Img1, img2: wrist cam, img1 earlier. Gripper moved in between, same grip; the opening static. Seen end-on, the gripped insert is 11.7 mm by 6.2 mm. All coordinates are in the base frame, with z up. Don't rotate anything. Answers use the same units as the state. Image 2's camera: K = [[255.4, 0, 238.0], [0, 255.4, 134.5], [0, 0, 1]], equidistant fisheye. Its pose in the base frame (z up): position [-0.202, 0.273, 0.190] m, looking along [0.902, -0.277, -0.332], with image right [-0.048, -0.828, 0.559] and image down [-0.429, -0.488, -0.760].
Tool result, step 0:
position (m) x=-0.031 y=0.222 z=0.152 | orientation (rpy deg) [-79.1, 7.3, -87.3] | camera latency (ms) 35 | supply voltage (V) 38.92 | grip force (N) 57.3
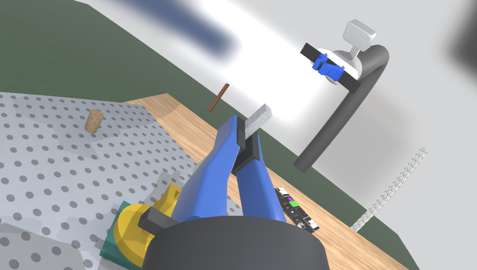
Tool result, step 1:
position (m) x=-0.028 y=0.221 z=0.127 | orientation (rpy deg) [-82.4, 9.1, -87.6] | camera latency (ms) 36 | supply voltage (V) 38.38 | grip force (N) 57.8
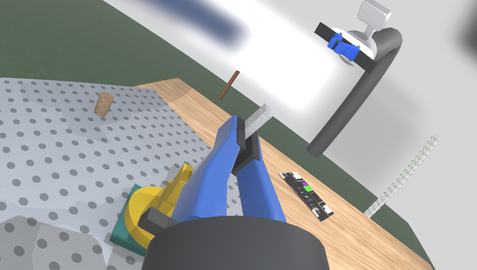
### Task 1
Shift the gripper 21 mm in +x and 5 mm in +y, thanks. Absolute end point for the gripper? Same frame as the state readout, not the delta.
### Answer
x=-0.007 y=0.226 z=0.127
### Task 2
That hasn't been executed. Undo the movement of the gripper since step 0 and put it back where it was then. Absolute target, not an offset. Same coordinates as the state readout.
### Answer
x=-0.031 y=0.222 z=0.152
